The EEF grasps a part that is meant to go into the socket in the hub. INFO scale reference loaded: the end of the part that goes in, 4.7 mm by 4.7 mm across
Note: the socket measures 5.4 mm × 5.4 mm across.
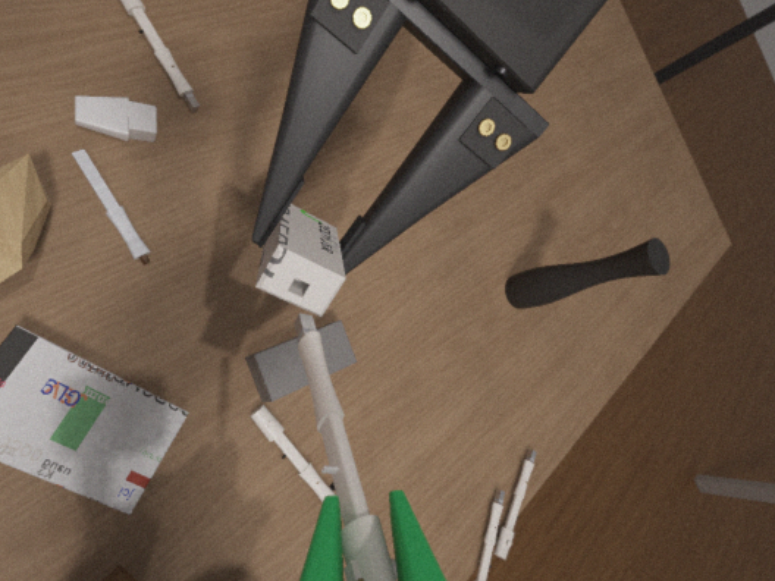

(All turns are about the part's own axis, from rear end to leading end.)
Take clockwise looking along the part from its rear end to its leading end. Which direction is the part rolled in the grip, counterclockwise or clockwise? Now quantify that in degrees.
Clockwise, 30.0 degrees
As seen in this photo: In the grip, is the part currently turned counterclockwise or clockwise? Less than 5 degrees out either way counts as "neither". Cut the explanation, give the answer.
Clockwise
